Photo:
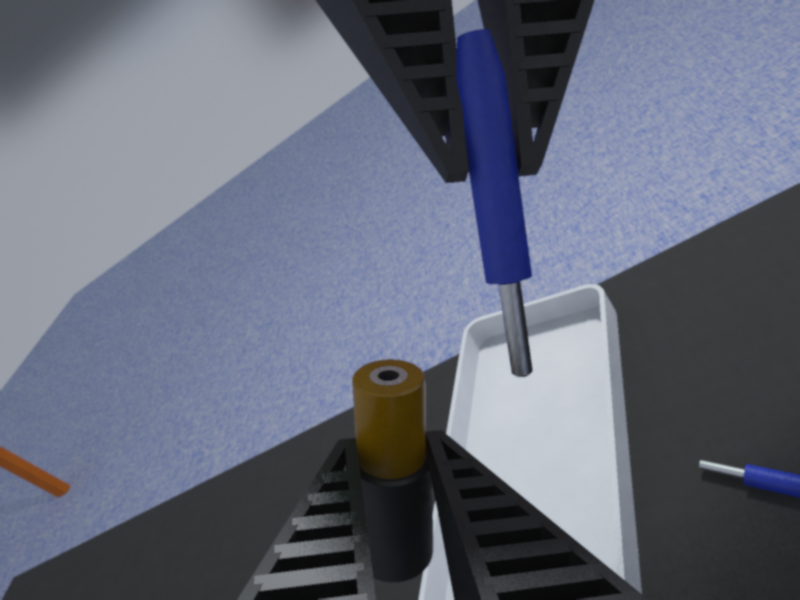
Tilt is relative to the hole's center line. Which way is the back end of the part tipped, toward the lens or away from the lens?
Away from the lens

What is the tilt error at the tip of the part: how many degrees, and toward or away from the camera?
10.2° toward the camera

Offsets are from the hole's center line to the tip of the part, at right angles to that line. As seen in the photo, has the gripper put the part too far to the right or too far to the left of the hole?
It has put it too far to the right.

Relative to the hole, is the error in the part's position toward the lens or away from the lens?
Toward the lens

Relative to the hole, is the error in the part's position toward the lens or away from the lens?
Toward the lens

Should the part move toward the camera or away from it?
away

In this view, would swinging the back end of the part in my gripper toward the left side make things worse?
Yes

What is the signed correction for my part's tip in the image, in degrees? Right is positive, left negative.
-9.8°
